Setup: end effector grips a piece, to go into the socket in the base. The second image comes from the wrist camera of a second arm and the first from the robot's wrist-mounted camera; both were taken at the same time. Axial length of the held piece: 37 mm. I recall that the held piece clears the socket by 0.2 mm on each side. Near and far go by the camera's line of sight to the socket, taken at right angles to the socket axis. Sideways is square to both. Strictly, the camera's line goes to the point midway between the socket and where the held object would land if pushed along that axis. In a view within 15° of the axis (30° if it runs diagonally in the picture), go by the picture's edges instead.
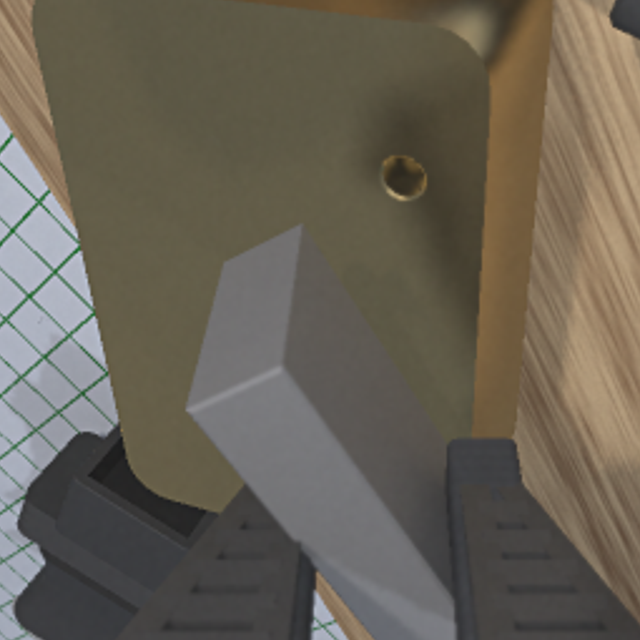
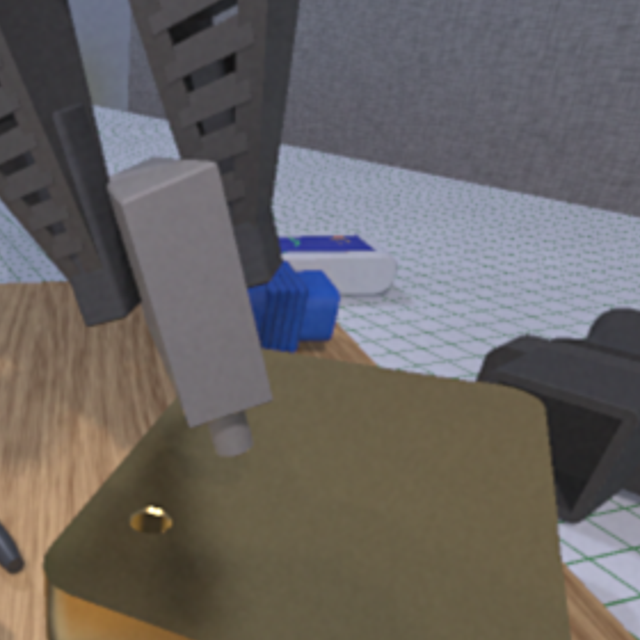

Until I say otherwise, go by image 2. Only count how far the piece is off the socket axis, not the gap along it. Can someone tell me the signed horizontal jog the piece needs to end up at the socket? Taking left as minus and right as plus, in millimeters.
-0.7 mm
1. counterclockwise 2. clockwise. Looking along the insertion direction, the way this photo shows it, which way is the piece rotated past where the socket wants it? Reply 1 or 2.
1
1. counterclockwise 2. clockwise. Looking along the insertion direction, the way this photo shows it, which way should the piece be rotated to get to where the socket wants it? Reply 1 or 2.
2
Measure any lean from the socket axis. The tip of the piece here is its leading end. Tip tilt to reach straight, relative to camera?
2° away from the camera.
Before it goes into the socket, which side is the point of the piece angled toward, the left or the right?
It's angled toward the right.
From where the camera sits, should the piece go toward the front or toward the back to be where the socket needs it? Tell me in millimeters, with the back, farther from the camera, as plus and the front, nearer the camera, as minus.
-3.5 mm
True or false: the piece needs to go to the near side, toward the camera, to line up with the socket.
True
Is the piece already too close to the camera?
No
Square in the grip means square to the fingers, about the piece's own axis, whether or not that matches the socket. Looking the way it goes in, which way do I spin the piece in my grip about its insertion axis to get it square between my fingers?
Clockwise
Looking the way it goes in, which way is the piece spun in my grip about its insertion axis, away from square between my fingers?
Counterclockwise
